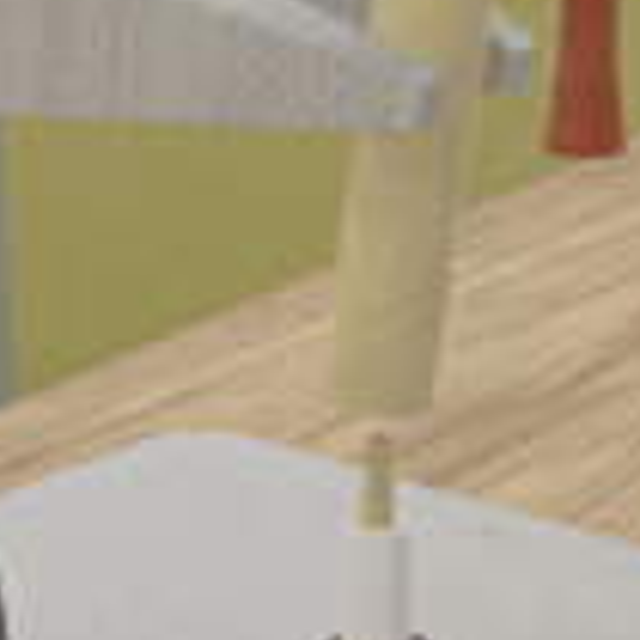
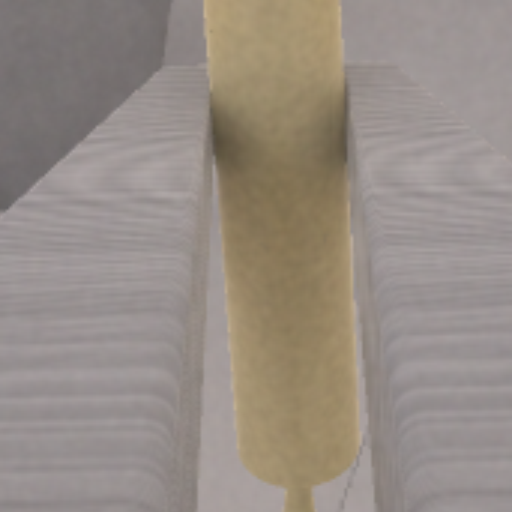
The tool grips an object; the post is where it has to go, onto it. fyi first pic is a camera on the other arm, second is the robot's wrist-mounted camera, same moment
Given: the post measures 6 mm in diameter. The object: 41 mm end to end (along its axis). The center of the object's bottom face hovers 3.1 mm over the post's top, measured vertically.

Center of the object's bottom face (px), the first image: (377, 401)
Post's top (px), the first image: (377, 437)
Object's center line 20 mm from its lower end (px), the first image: (410, 161)
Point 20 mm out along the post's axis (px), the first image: (377, 195)
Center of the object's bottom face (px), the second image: (298, 444)
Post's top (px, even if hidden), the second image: (298, 473)
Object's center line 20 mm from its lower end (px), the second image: (284, 211)
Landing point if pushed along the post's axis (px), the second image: (299, 473)
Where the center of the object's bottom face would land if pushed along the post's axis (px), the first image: (377, 437)
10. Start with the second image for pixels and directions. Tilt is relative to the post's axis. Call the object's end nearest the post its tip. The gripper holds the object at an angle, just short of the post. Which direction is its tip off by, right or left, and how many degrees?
Right, 2 degrees
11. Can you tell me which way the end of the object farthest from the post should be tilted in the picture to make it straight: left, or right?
Right
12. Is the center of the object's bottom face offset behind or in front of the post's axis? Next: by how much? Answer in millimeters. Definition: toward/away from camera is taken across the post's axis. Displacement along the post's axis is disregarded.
0.0 mm
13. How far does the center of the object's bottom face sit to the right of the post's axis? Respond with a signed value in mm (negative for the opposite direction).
0.0
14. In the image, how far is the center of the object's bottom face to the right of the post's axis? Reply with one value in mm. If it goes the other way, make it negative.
0.0
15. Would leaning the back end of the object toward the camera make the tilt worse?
No
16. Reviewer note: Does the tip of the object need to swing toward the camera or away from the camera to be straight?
The tip needs to swing 8° away from the camera.
